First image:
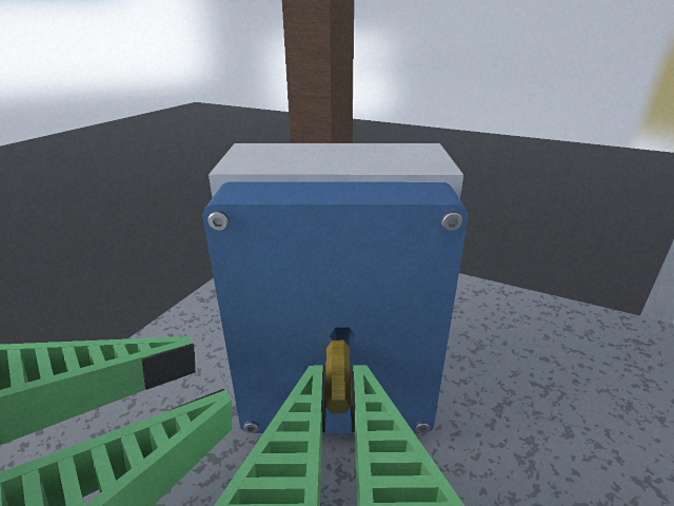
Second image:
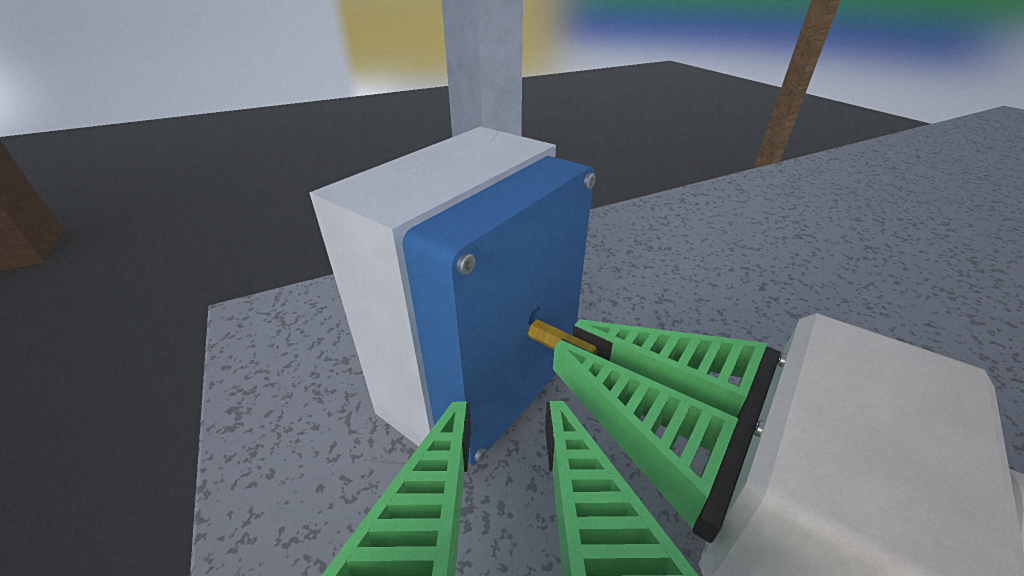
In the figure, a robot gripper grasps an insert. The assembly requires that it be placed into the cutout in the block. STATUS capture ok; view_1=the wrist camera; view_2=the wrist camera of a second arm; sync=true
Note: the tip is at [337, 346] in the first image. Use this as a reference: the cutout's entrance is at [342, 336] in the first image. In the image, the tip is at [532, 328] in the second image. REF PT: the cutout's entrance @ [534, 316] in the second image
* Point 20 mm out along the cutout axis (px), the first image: [342, 373]
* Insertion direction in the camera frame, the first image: [0.00, -0.50, 0.87]
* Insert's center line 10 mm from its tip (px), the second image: [551, 337]
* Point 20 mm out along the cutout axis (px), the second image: [574, 335]
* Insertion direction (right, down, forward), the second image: [-0.80, -0.36, 0.48]
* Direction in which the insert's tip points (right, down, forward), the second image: [-0.81, -0.35, 0.47]
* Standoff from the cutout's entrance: 0.2 mm
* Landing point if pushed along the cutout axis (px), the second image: [532, 328]
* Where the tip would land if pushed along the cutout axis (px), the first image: [337, 346]

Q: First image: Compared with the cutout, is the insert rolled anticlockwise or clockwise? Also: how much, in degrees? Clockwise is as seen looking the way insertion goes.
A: 0°

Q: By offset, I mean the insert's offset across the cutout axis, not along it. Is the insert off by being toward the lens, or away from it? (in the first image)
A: Away from the lens, 5.4 mm.

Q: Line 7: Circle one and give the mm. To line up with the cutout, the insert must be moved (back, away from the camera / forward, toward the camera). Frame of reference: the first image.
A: Forward, toward the camera, 5.4 mm

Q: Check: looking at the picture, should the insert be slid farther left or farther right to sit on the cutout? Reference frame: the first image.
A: Farther right

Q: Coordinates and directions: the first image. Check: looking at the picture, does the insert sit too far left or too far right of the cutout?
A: Too far left

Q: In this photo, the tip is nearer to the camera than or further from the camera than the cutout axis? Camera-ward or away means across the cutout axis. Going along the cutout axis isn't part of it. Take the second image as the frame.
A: Further

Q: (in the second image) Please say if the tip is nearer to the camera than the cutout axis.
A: No
